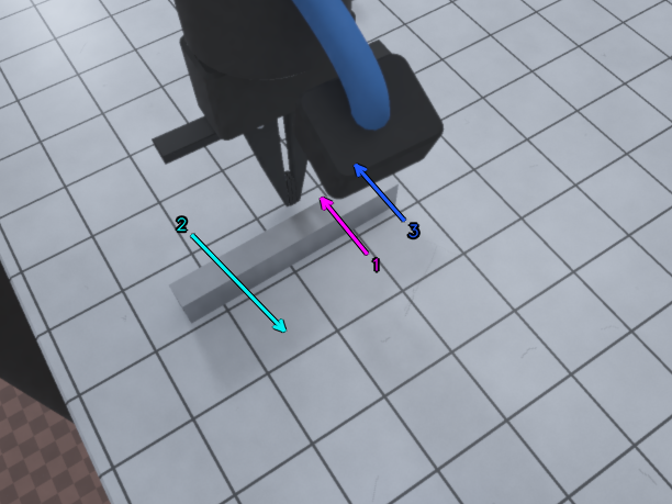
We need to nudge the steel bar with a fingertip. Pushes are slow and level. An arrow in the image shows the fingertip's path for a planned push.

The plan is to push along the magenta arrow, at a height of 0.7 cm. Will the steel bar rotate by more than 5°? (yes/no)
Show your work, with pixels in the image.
The push goes from (366, 253) to (322, 199).
In the image, it goes mostly up.
The center of mass is at (290, 242).
The push's line passes right of the center of mass.
Pushing up, right of the center of mass, turns it counterclockwise.
Answer: yes
